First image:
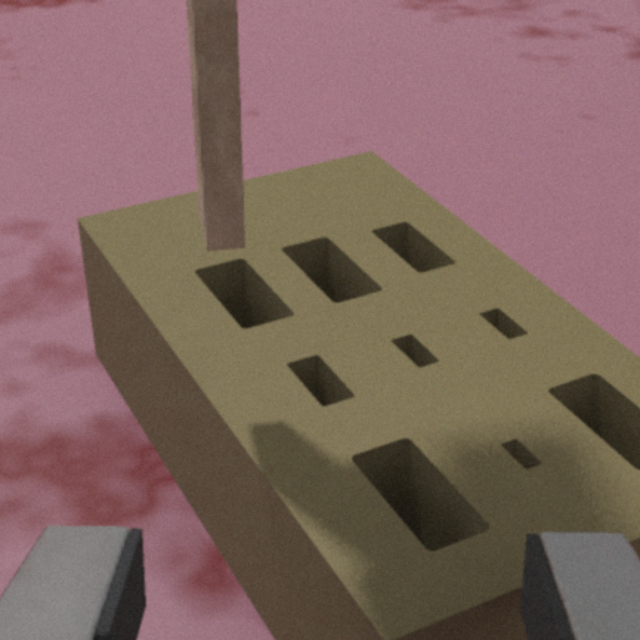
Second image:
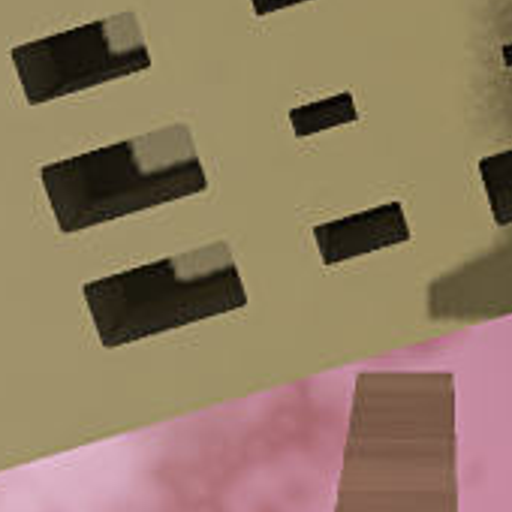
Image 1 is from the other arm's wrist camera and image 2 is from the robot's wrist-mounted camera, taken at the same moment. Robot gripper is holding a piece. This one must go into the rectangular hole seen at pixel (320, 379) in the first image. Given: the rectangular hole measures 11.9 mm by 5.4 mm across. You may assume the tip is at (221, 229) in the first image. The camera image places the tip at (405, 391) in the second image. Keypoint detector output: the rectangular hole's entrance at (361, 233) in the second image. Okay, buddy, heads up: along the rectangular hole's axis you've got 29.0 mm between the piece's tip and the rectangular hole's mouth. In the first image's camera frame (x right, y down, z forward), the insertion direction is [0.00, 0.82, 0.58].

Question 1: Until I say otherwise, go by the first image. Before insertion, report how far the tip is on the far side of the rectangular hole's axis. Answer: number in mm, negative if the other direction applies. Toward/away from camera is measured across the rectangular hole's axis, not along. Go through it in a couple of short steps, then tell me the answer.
Tip at (221, 229), rectangular hole at (320, 379)
Gap along the axis ≈ 29.0 mm
Pushed straight in, it lands at (231, 412)
Its miss has a component of 30.1 px closer to the camera
Scale that way ≈ 4.24 px/mm
Offset = 30.1 / 4.24 = 7.1 mm
Answer: -7.1
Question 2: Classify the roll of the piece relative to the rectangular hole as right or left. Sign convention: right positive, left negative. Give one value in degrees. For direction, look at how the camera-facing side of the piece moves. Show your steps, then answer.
Across its tip, its midline runs from (202, 231) to (240, 228)
Matched to the rectangular hole, that would run from (203, 233) to (238, 225)
So it's rolled about 18° left
Answer: -18
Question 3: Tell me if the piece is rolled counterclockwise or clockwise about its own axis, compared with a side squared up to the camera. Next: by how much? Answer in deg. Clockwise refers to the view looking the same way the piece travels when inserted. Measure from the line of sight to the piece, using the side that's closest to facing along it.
5° counterclockwise
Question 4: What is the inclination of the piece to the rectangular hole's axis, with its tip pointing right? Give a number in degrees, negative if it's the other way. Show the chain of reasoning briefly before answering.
Tip at (221, 229)
20 mm back along its center line: (214, 74)
If it were straight, that would be at (213, 76)
The difference has a component of 1.1 px right
At about 8.68 px/mm, that's 1.1 / 8.68 = 0.1 mm
Its rear end leans asin(0.1 / 20) = 0° that way
Answer: 0
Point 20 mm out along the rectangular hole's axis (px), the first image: (320, 260)
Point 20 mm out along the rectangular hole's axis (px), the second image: (359, 262)
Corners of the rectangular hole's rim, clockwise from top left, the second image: (311, 227), (398, 200), (411, 239), (324, 266)
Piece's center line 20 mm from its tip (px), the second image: (402, 436)
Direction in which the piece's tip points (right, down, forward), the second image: [0.02, -0.26, 0.96]
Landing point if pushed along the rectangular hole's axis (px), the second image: (403, 334)
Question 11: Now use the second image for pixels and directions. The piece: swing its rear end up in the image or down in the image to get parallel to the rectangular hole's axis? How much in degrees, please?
1° down
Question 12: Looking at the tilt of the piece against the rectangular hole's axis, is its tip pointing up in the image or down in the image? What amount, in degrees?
1° down
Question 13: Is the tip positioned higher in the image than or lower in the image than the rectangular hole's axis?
Lower
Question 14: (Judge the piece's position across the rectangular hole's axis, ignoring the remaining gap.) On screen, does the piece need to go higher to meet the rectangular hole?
Yes
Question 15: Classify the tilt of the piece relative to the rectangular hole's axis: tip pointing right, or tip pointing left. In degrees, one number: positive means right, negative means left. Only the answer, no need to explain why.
2
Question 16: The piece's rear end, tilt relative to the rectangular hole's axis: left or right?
Left
